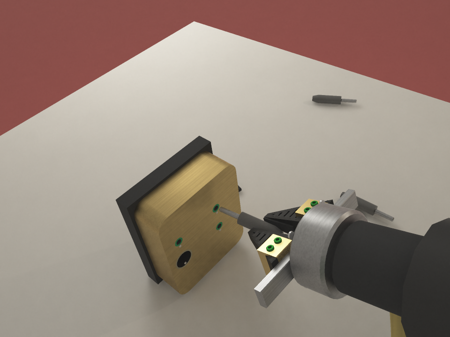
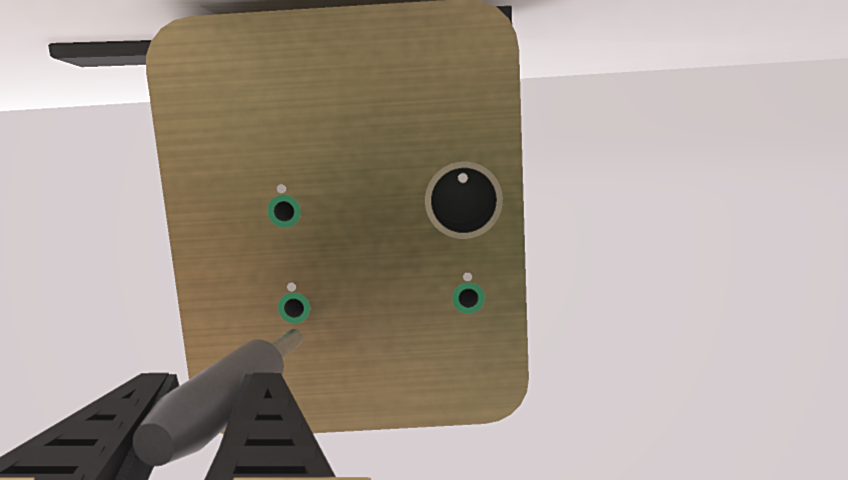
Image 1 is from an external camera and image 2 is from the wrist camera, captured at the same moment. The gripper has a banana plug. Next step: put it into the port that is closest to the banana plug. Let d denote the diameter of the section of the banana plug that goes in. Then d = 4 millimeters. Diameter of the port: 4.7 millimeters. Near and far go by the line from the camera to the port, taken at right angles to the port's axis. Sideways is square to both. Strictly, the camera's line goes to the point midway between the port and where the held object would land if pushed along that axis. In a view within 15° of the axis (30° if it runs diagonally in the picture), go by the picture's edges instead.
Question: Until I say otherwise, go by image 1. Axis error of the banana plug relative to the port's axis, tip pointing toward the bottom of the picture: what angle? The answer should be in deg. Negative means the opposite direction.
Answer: 8
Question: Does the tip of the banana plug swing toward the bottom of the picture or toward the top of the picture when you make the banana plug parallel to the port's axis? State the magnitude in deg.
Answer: Up, 8°
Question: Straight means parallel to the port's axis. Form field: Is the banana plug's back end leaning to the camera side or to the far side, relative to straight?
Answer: The back end leans 8° to the far side.
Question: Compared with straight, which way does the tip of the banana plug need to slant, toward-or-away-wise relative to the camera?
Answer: Away from the camera
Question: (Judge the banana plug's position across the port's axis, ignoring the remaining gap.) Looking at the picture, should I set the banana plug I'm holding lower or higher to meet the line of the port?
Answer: lower
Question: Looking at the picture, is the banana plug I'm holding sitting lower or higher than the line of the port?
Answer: higher
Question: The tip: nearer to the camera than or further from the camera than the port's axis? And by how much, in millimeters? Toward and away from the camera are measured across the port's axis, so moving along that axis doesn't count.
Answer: Nearer, 4.8 mm
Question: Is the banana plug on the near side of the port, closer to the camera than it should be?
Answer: Yes
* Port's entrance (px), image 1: [215, 208]
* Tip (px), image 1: [220, 208]
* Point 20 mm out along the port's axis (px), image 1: [235, 220]
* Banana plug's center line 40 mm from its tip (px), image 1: [266, 229]
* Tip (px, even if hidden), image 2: [295, 336]
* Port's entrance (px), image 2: [294, 308]
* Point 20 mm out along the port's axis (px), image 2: [273, 337]
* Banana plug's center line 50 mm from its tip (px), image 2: [162, 438]
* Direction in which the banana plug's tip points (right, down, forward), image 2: [0.19, -0.14, 0.97]
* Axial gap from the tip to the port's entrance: 6.2 mm
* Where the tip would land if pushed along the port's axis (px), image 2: [300, 327]
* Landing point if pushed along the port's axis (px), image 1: [214, 205]
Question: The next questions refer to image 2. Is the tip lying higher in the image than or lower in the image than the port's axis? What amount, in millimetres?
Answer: Lower, 4.8 mm
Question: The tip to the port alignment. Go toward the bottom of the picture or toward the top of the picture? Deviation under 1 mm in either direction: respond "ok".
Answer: Up
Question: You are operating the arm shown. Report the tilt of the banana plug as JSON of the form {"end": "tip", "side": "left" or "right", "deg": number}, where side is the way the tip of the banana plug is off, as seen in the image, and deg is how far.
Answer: {"end": "tip", "side": "right", "deg": 11}
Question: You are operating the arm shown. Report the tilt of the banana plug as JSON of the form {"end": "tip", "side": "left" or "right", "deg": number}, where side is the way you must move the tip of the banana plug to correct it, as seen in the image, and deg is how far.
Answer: {"end": "tip", "side": "left", "deg": 11}
